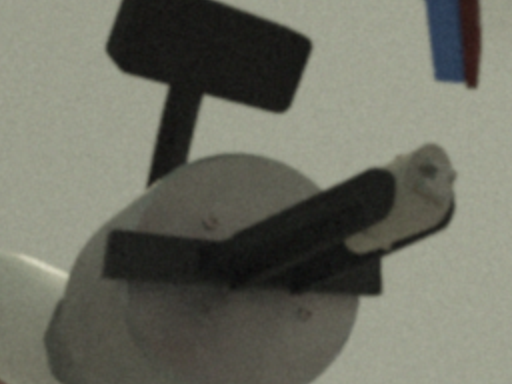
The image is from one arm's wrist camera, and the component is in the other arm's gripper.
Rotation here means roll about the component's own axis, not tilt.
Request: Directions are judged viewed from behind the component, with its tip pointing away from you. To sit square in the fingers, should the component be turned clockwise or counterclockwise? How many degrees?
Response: Clockwise, 19°
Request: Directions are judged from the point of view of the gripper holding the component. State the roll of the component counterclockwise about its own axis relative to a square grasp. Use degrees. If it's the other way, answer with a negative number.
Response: 19
